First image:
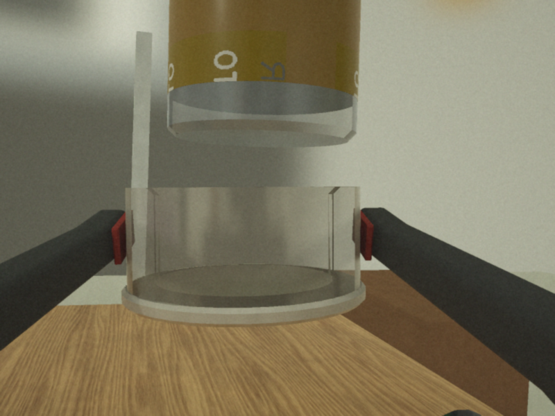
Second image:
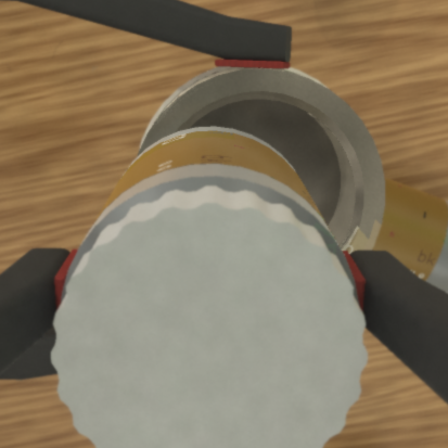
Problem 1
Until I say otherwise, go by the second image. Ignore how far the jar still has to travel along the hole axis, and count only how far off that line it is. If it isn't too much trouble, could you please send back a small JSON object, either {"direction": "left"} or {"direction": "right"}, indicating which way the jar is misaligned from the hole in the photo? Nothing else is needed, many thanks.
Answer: {"direction": "left"}
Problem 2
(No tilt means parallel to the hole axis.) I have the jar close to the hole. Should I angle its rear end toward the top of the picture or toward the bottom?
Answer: Top
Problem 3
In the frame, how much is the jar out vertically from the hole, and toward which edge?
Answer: 4.4 mm, toward the bottom edge
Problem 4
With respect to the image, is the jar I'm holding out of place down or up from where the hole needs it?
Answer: down
